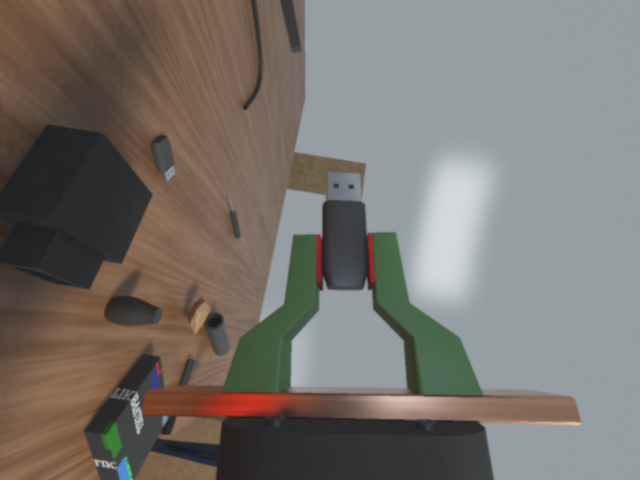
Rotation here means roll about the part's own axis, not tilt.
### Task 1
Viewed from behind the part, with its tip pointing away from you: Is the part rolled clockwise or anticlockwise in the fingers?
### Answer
Clockwise
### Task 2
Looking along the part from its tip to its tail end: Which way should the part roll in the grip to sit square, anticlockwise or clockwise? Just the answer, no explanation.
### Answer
Clockwise
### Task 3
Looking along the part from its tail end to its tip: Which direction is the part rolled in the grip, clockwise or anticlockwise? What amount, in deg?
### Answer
10° clockwise
